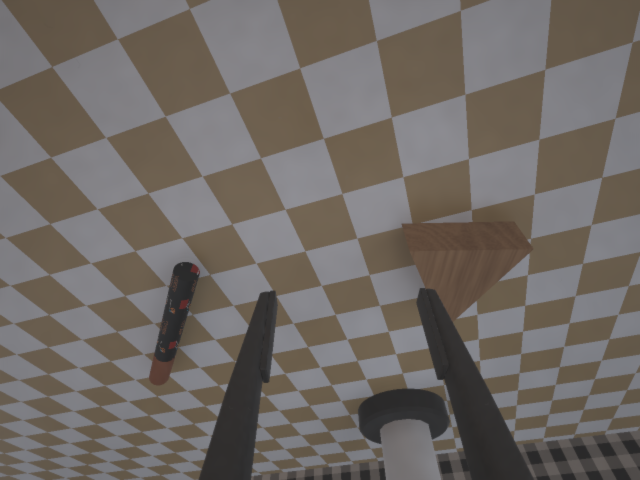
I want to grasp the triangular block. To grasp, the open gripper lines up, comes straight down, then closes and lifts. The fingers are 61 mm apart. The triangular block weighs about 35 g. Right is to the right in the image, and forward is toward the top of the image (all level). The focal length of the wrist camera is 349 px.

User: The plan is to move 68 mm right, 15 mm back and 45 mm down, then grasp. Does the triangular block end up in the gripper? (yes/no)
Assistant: no
